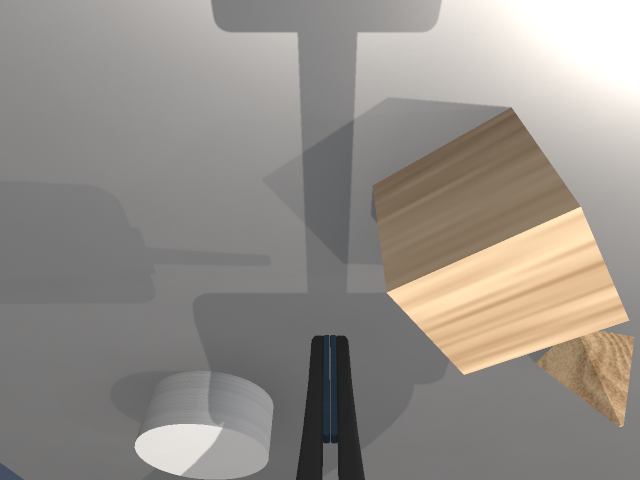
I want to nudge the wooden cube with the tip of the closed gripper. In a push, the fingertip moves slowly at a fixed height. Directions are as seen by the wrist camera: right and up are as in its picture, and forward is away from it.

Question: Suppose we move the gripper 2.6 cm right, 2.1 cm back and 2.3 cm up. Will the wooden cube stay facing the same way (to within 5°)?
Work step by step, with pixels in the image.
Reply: The push goes from (329, 339) to (423, 272).
In the image, it goes mostly right.
The center of mass is at (486, 245). Projected to the push's height, it's at (498, 275).
The push's line passes above the center of mass.
Pushing right, above the center of mass, turns it clockwise.
Answer: No.

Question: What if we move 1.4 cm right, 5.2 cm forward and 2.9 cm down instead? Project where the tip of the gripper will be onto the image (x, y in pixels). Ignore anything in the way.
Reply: (358, 378)

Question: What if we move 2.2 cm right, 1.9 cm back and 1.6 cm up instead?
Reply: (408, 300)
